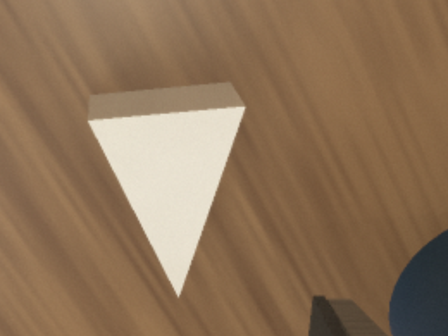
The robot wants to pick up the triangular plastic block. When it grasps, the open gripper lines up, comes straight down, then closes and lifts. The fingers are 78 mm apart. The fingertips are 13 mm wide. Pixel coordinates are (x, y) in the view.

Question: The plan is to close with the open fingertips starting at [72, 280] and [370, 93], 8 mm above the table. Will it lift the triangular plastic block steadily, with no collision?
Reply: Yes.
